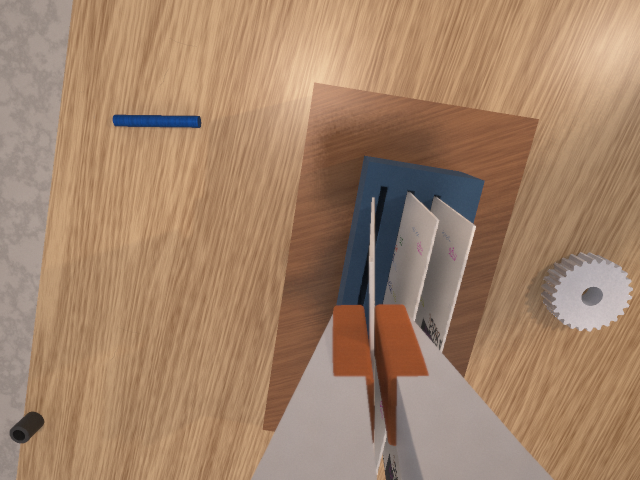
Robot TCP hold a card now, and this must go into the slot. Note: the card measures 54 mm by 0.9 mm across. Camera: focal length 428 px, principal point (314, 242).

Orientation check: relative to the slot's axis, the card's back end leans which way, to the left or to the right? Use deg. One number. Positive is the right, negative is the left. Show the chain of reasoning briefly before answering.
Leading end at (373, 262)
50 mm back along its center line: (372, 313)
If it were straight, that would be at (386, 314)
The difference has a component of 12.5 px to the left
At about 3.39 px/mm, that's 12.5 / 3.39 = 3.7 mm
Its back end leans asin(3.7 / 50) = 4° that way, so its leading end points to the right
Answer: -4

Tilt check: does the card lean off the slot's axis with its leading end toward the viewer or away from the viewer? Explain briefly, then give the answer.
Leading end at (373, 262)
50 mm back along its center line: (372, 313)
If it were straight, that would be at (386, 314)
The difference has a component of 4.6 px toward the viewer
At about 3.11 px/mm, that's 4.6 / 3.11 = 1.5 mm
Its back end leans asin(1.5 / 50) = 2° that way, so its leading end points away from the viewer
Answer: Away

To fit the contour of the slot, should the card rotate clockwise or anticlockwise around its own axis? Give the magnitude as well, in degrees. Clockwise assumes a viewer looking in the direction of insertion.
11° clockwise

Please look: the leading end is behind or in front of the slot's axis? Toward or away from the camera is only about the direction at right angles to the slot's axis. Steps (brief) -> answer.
Leading end at (373, 262), slot at (371, 250)
Gap along the axis ≈ 11.4 mm
Pushed straight in, it lands at (371, 254)
Its miss has a component of 4.2 px away from the viewer
Scale that way ≈ 2.2 px/mm
Offset = 4.2 / 2.2 = 1.9 mm
Answer: Behind
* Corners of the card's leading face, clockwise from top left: (371, 200), (374, 200), (374, 320), (372, 320)
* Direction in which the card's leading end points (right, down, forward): [0.14, -0.25, 0.96]
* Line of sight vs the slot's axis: 17°
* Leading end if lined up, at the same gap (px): (373, 258)
